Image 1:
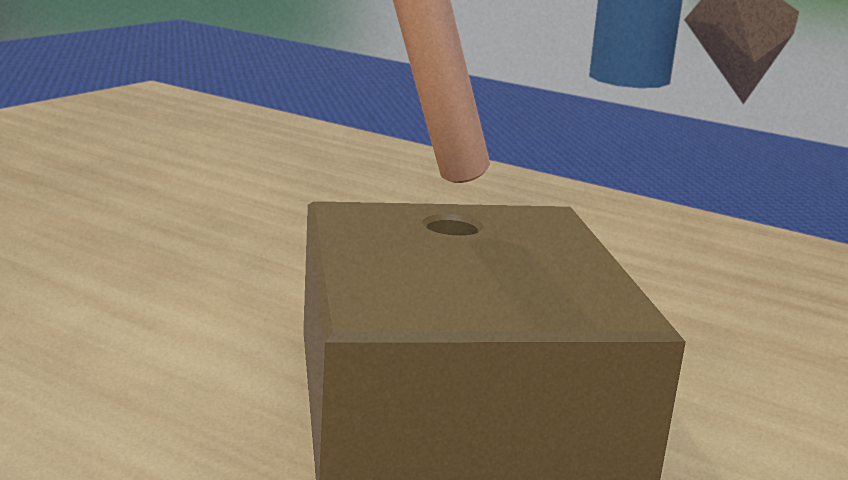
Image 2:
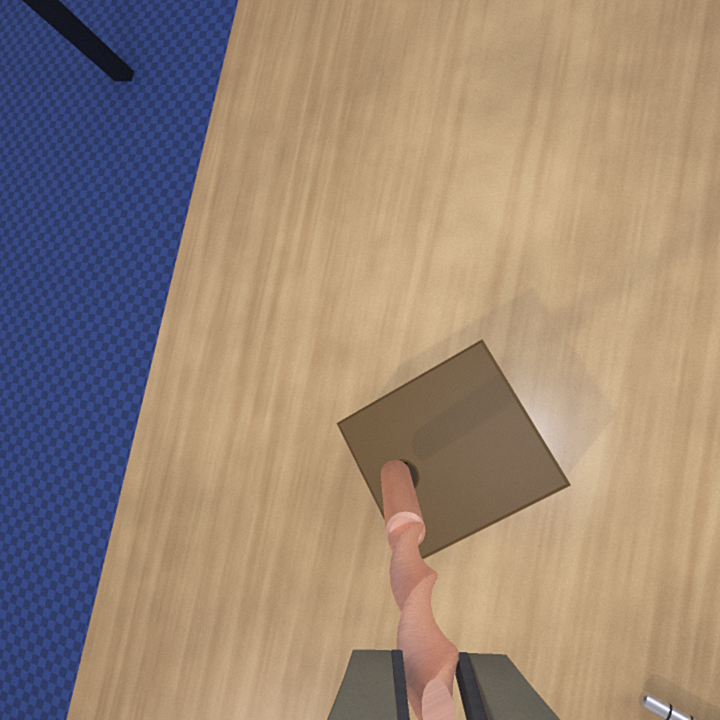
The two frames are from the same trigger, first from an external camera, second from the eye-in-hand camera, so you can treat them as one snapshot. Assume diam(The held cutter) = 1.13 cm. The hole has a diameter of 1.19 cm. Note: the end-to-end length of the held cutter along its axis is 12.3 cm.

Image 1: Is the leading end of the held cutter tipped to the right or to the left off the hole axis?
Right

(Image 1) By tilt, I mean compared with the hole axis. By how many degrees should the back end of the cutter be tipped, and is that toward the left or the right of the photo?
17°, toward the right.

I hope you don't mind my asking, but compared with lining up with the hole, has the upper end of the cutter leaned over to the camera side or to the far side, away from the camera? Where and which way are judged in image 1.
Camera side

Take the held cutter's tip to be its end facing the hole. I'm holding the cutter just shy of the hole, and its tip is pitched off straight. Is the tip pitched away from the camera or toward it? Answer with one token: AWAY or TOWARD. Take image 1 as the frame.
AWAY

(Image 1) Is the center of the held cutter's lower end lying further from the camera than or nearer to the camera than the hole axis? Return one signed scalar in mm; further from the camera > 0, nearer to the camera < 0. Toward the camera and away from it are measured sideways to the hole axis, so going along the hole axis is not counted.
-0.5

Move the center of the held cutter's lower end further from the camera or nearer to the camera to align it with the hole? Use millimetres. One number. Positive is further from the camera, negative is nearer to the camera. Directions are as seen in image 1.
0.5
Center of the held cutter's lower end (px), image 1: [466, 172]
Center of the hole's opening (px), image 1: [452, 224]
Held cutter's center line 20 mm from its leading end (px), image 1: [445, 90]
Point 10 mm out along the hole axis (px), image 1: [456, 182]
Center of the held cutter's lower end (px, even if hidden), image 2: [395, 473]
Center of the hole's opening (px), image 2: [402, 476]
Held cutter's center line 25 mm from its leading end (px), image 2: [399, 495]
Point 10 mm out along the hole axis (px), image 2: [396, 478]
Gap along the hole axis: 12.6 mm
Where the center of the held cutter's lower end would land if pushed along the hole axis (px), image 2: [402, 471]
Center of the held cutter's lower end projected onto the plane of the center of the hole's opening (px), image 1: [461, 225]

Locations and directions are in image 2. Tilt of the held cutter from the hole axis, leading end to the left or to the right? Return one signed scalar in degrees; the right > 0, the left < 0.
-16

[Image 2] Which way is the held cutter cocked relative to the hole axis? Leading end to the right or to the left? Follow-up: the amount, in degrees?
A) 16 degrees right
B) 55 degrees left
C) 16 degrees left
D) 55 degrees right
C
